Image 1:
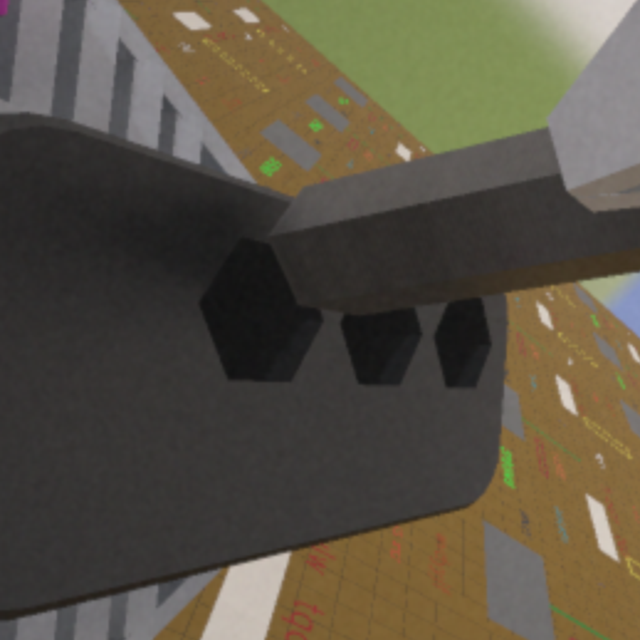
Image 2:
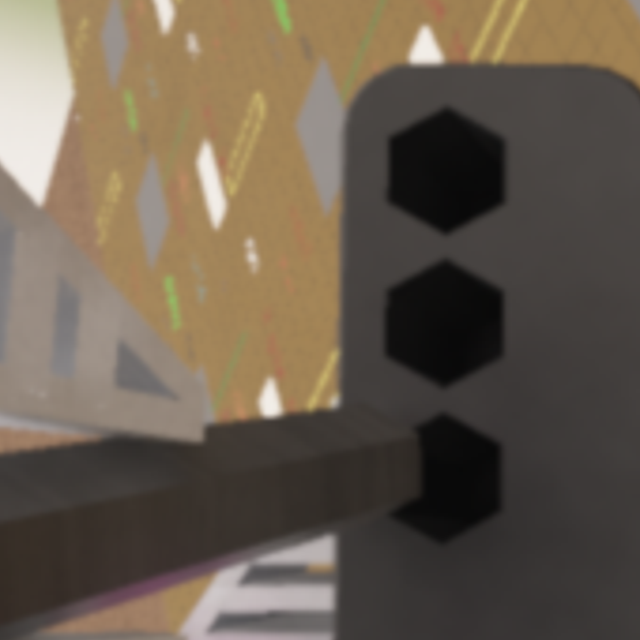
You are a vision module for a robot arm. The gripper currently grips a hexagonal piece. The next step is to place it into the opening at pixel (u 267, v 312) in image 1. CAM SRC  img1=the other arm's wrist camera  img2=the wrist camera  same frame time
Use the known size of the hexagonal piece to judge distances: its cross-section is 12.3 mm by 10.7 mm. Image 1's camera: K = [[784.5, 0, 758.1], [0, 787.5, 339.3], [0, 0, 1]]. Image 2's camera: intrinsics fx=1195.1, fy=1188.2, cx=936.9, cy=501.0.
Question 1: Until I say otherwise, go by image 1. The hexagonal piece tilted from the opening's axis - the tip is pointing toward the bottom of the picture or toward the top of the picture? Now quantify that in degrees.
down, 8.3°
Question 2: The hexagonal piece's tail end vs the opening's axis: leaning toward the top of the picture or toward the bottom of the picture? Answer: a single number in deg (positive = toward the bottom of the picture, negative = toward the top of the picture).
-8.3
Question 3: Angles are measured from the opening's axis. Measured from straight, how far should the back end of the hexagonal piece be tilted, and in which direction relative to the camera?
11.0°, away from the camera
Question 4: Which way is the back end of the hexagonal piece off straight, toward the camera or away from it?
Toward the camera, by 11.0°.
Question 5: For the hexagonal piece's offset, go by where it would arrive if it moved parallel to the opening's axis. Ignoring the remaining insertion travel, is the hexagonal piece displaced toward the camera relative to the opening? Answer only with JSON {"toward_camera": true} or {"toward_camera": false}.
{"toward_camera": false}
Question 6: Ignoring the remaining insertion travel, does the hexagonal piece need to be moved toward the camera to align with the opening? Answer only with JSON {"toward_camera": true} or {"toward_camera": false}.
{"toward_camera": true}
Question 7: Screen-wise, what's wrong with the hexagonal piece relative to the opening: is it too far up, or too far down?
It's too far up on the screen.
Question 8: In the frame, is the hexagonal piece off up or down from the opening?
up
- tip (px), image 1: (331, 253)
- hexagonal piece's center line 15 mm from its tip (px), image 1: (460, 227)
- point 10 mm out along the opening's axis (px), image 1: (366, 315)
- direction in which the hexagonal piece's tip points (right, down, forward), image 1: [-0.93, 0.10, 0.36]
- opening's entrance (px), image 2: (442, 478)
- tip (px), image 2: (367, 462)
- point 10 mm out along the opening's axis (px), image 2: (407, 470)
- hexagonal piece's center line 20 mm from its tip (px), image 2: (243, 491)
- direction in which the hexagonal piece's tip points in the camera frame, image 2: [0.05, -0.16, 0.99]
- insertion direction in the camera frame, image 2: [-0.07, 0.05, 1.00]
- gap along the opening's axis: 5 mm
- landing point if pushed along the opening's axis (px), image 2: (387, 466)
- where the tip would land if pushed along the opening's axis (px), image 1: (283, 252)
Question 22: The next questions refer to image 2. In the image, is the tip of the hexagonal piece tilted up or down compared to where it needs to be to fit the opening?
up
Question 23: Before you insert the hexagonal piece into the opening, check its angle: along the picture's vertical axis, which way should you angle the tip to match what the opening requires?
Down
